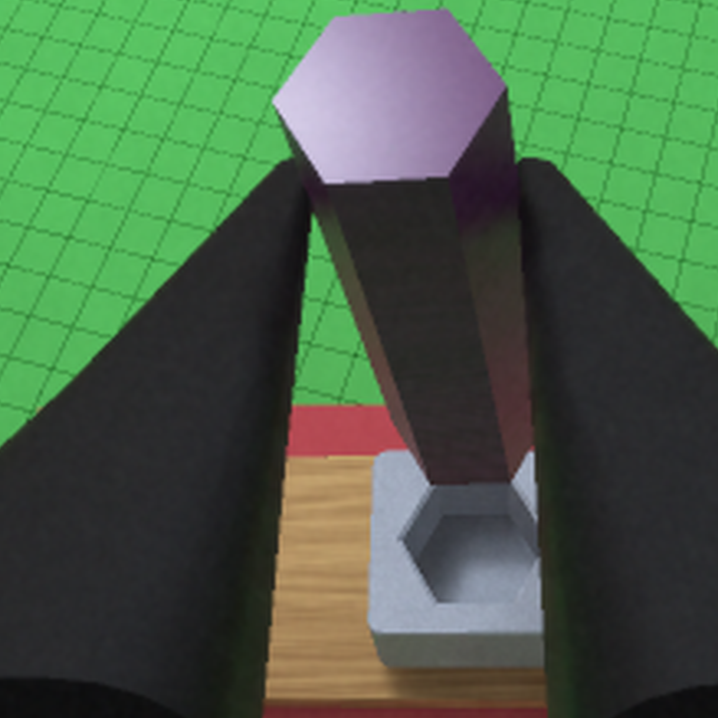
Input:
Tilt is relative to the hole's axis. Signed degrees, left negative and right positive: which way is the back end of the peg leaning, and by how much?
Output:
-4°
